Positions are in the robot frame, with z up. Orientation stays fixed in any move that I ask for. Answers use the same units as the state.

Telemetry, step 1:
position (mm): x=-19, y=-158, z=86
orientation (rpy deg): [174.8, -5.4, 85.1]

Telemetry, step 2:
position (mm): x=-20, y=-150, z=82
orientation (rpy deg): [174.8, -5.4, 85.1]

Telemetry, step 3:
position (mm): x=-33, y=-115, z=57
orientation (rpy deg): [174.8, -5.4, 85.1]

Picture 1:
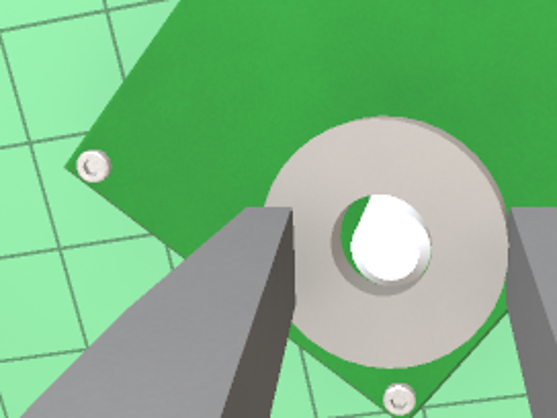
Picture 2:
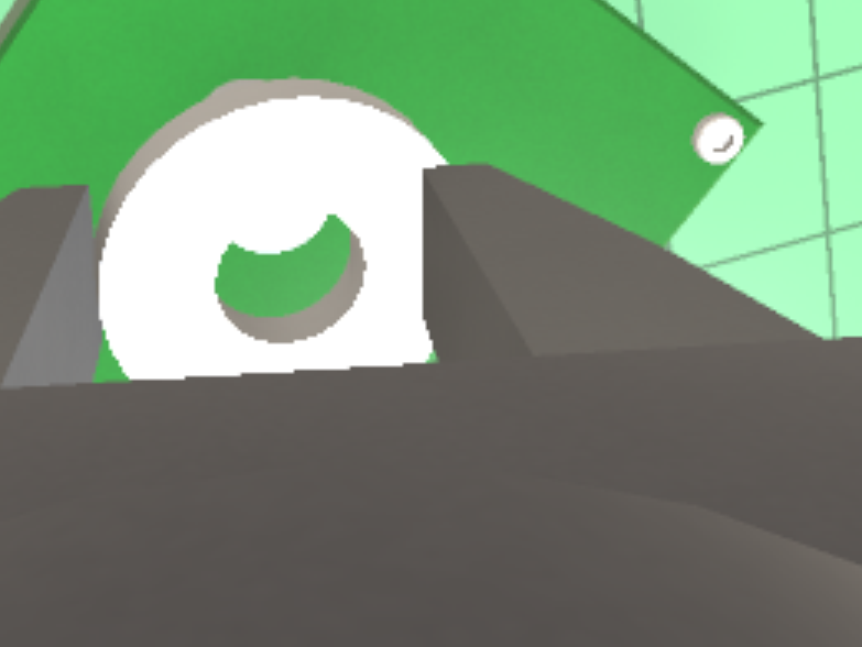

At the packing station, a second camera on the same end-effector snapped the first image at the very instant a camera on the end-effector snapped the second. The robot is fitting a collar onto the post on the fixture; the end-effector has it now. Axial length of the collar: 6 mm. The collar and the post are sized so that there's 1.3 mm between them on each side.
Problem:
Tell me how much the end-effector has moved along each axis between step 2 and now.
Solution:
x=-13, y=35, z=-25

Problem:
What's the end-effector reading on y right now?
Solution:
-115 mm

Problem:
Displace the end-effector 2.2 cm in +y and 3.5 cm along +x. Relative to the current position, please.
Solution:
x=35, y=22, z=0
